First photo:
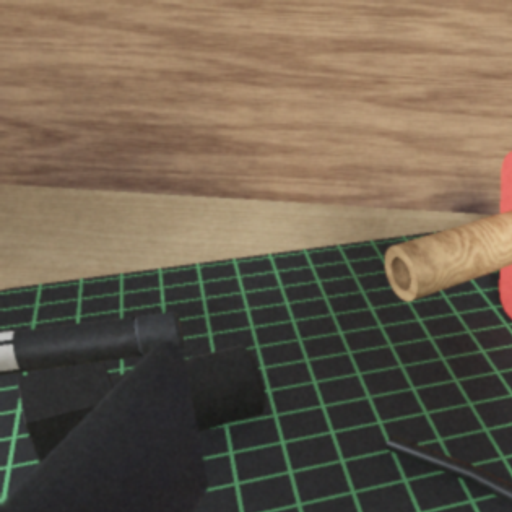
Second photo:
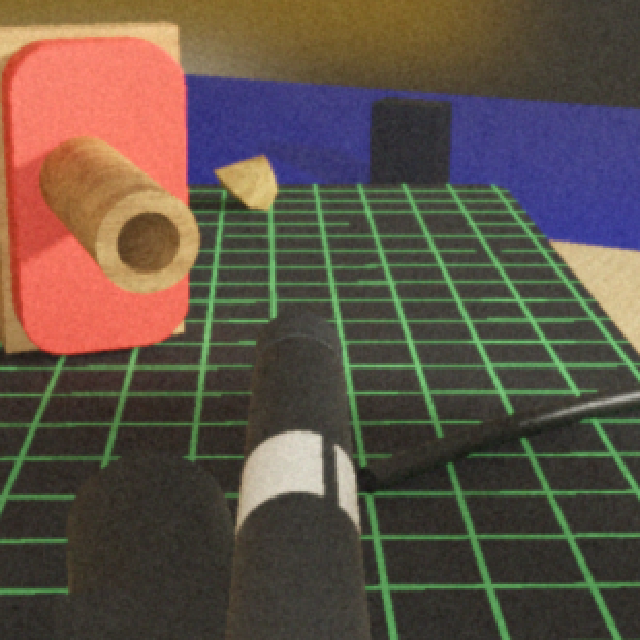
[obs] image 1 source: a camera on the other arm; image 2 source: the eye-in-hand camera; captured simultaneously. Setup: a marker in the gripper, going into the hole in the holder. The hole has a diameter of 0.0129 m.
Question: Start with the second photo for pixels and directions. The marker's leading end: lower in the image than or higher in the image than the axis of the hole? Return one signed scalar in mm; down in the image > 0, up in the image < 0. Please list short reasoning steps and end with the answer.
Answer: Leading end at (298, 349), hole at (148, 243)
Gap along the axis ≈ 82.1 mm
Pushed straight in, it lands at (149, 216)
Its miss has a component of 26.4 px up in the image
Scale that way ≈ 4.9 px/mm
Offset = 26.4 / 4.9 = 5.4 mm
Answer: -5.4

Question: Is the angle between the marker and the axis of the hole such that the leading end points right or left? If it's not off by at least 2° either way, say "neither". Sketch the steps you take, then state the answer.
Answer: Leading end at (298, 349)
50 mm back along its center line: (298, 506)
If it were straight, that would be at (466, 499)
The difference has a component of 157.7 px left
At about 8.79 px/mm, that's 157.7 / 8.79 = 17.9 mm
Its rear end leans asin(17.9 / 50) = 21° that way, so its leading end points right
Answer: Right

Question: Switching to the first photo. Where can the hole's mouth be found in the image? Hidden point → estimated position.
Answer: (400, 273)

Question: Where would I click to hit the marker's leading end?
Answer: (181, 330)

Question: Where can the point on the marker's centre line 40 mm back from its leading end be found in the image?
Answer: (37, 349)

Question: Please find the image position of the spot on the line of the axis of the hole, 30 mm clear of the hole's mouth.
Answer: (329, 297)

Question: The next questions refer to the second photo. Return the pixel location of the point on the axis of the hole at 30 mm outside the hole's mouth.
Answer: (191, 284)

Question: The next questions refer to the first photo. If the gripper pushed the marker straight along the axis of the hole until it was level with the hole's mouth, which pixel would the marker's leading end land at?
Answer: (400, 260)

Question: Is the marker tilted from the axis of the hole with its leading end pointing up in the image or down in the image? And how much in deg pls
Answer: Down, 11°
